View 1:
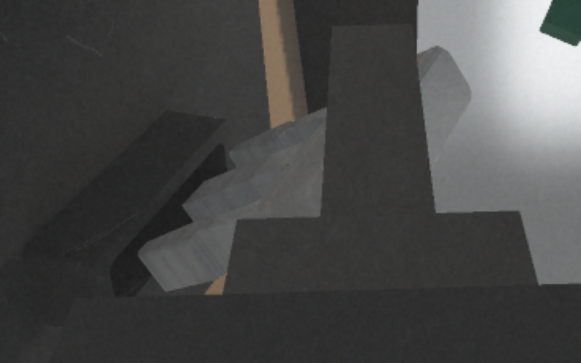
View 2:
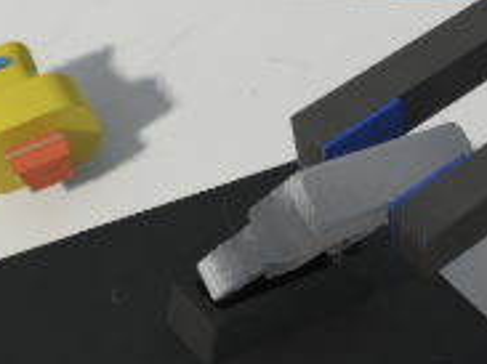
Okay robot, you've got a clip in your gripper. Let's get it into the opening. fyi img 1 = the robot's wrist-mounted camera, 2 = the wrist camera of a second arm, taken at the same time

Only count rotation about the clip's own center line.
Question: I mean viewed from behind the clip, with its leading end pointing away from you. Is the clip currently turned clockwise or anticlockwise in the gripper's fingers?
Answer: Anticlockwise
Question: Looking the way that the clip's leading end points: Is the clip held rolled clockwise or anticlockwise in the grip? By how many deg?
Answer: 2 degrees anticlockwise
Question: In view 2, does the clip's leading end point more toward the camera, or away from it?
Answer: Away
